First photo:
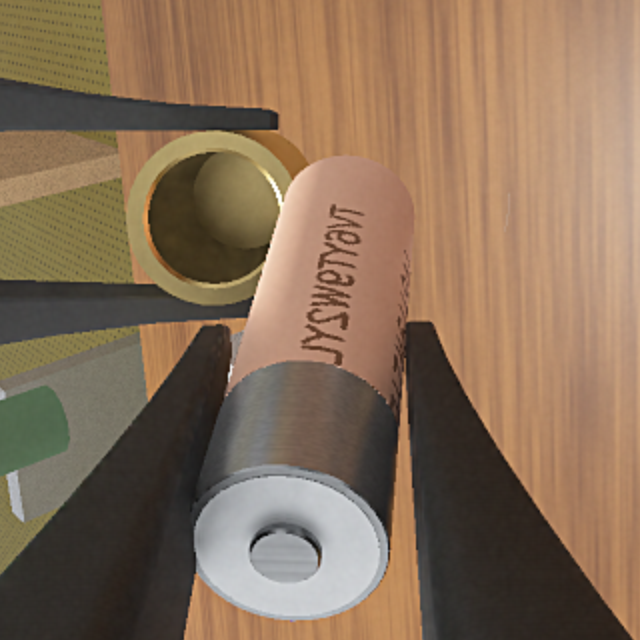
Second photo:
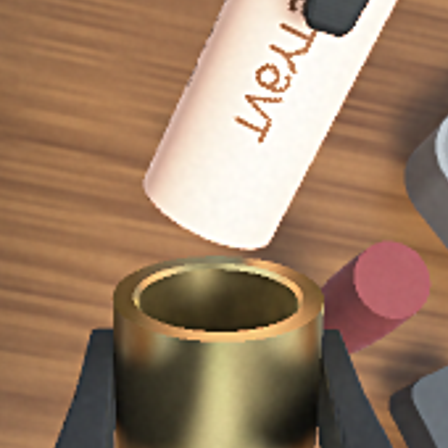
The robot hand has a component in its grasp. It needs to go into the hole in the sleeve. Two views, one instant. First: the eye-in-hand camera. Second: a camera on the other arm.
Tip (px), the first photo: (348, 213)
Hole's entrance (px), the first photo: (213, 218)
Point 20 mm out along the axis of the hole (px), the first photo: (194, 231)
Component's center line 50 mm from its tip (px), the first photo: (310, 418)
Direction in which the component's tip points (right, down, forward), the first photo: [0.06, -0.42, 0.90]
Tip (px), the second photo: (206, 210)
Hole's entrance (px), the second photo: (218, 295)
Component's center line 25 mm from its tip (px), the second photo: (280, 61)
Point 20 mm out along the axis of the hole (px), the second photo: (220, 152)
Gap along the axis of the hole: 4.1 mm
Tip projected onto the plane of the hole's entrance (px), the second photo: (206, 236)
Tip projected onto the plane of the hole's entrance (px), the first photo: (349, 211)
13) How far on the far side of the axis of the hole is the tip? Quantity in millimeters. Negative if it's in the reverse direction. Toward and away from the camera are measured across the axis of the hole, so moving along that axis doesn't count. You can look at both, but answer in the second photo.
+22.0
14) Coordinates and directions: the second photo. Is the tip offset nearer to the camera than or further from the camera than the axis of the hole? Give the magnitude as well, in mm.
Further, 22.0 mm
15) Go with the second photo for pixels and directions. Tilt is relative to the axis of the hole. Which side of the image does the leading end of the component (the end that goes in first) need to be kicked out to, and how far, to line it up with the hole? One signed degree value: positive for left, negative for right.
-24°
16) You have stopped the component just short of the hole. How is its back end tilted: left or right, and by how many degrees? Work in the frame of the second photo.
Right, 24°
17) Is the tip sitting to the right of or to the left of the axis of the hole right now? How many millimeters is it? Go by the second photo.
Left, 1.8 mm
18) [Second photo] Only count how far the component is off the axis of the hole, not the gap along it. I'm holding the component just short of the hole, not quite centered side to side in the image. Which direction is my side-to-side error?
Leftward.
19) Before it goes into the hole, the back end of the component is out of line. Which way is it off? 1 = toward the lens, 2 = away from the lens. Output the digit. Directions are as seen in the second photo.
1
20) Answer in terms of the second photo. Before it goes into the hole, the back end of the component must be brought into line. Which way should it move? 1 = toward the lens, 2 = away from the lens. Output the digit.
2
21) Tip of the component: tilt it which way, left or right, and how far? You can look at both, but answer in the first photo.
4° to the left
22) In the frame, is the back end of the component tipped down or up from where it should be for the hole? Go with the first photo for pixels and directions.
down
